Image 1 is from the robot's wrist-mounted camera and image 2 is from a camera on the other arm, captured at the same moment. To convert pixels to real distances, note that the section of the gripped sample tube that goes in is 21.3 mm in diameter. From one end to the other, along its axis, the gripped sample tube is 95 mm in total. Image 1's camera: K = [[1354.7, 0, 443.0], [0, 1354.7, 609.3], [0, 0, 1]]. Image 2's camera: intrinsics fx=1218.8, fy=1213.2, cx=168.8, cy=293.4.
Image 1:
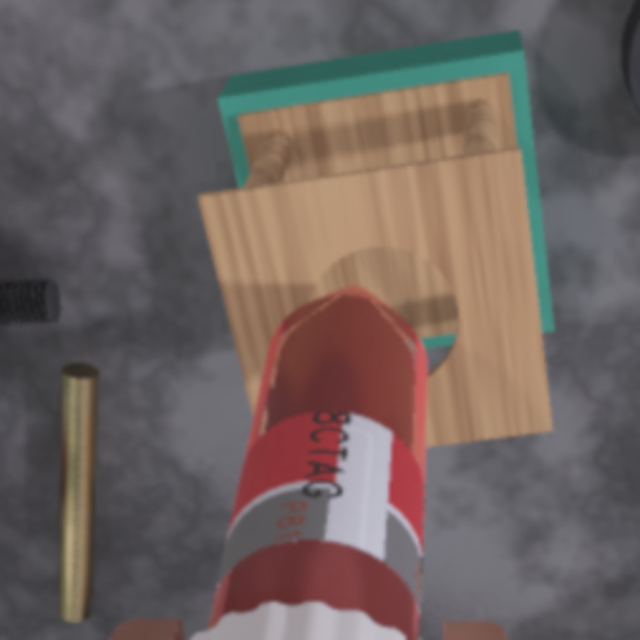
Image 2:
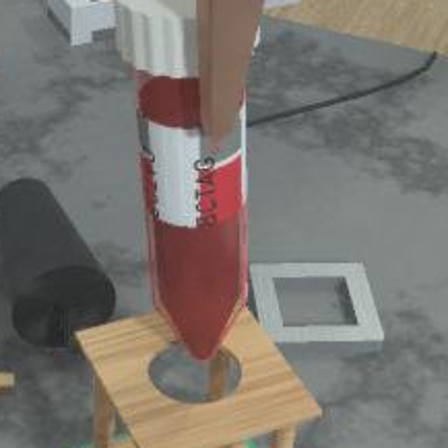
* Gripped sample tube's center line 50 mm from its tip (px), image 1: [330, 504]
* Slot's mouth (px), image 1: [383, 320]
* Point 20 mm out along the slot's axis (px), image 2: [199, 305]
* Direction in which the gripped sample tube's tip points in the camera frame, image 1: [0.01, -0.64, 0.77]
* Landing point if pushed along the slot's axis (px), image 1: [355, 300]
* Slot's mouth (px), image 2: [194, 370]

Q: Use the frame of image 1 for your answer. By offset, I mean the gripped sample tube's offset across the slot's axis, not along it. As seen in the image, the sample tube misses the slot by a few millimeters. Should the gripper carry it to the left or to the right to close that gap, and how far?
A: To the right, 4.4 mm

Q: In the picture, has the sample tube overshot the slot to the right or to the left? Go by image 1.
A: It has overshot to the left.

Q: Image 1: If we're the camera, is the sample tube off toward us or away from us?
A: toward us

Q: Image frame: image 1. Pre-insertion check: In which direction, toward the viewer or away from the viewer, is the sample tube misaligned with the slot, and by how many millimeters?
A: Toward the viewer, 2.4 mm
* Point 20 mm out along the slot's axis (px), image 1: [377, 379]
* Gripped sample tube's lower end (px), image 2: [202, 355]

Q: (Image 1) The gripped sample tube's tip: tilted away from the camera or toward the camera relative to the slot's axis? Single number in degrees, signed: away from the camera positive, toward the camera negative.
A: -5

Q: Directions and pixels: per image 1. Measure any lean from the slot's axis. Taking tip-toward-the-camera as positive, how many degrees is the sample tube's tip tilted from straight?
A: 5 degrees
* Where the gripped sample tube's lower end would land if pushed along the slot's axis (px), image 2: [202, 356]
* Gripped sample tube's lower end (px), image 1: [355, 301]
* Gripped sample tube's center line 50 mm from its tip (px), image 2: [194, 183]

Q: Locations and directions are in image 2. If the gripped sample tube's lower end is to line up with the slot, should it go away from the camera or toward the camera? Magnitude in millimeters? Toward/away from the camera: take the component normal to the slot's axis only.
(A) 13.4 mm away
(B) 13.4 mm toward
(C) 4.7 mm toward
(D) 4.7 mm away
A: C

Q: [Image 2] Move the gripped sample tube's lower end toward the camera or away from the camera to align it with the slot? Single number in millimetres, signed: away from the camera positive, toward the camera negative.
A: -4.7
